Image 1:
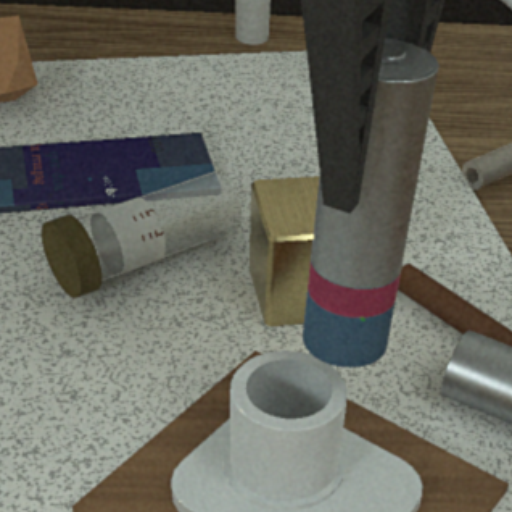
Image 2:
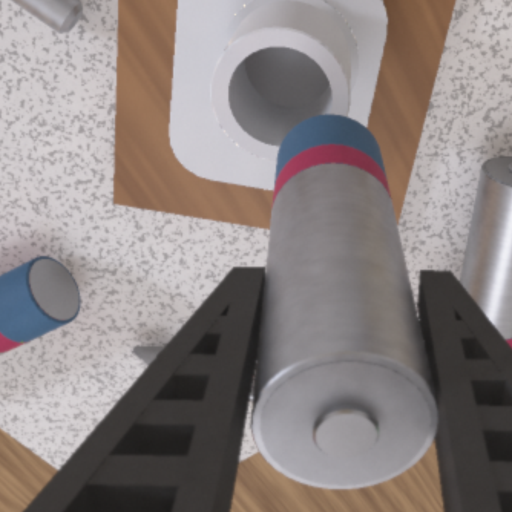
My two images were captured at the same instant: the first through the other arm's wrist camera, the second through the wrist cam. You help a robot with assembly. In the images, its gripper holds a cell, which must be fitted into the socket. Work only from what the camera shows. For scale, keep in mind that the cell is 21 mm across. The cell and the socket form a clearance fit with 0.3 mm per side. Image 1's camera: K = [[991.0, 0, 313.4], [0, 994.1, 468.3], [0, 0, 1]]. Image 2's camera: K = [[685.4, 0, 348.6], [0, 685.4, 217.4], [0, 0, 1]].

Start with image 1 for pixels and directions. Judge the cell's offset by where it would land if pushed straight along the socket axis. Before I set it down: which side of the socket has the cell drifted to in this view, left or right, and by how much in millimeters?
Right, 13 millimeters

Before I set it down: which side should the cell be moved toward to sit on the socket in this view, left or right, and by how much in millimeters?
Left, 13 millimeters

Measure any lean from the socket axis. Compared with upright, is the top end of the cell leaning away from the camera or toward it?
away

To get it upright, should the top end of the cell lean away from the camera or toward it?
toward

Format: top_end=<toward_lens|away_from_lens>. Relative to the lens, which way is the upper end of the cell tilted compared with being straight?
top_end=away_from_lens

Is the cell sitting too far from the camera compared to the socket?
Yes
